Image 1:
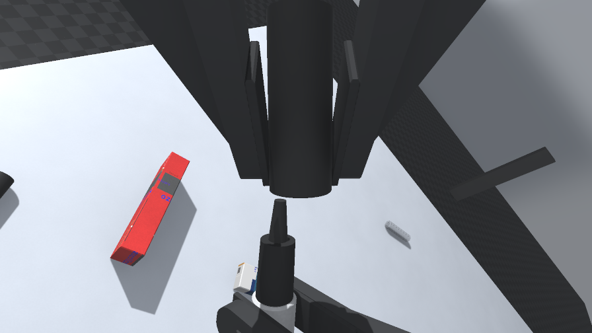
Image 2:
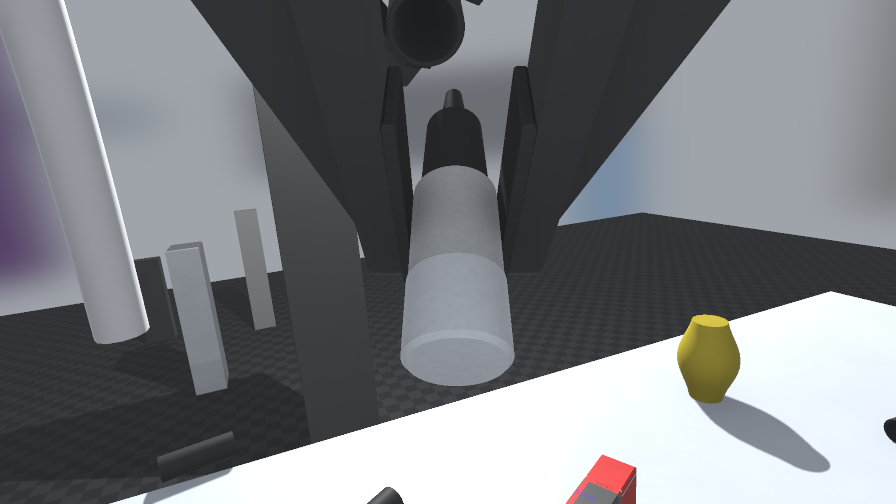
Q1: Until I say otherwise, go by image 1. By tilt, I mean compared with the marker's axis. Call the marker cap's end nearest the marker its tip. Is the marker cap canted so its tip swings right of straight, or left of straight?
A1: Right

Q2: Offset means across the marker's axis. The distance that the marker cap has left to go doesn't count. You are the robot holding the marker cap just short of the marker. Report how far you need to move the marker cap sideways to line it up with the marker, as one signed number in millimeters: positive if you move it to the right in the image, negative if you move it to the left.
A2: -4.6 mm

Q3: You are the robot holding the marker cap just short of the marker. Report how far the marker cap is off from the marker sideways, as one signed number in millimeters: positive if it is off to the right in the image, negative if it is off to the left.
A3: +4.6 mm

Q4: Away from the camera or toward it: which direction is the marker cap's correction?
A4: Away from the camera.

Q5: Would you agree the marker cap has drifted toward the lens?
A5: Yes
